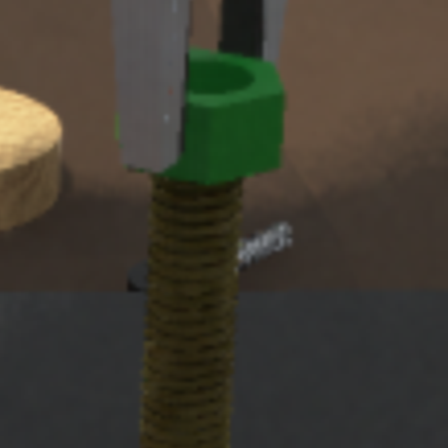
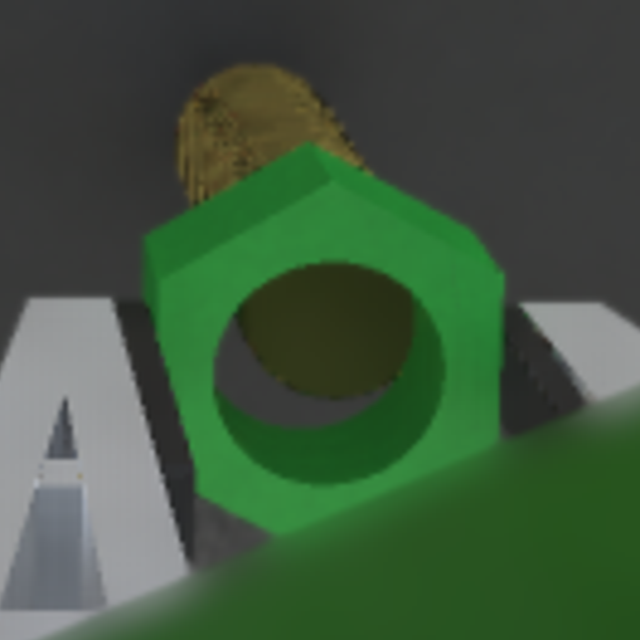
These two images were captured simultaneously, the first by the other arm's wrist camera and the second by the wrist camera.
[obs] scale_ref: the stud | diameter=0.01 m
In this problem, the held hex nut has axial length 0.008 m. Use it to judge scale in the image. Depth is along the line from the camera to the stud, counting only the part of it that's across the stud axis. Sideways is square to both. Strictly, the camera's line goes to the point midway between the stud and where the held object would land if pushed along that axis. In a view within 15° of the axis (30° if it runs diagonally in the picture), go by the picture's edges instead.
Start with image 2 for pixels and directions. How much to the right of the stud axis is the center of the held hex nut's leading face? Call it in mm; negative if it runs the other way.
-1.8
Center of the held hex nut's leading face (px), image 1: (198, 153)
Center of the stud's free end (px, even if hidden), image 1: (198, 149)
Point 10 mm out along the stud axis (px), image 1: (203, 58)
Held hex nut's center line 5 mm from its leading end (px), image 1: (200, 108)
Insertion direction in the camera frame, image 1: [-0.07, 0.92, 0.38]
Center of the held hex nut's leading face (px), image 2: (304, 322)
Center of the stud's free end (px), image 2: (338, 308)
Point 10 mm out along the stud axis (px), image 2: (369, 369)
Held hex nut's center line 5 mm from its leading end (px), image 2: (318, 352)
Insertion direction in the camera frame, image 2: [0.00, -0.26, 0.97]
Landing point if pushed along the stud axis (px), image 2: (304, 322)
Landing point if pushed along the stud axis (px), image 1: (198, 155)

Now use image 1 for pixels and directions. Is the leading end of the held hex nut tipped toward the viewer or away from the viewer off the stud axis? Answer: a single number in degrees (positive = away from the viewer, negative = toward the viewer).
0
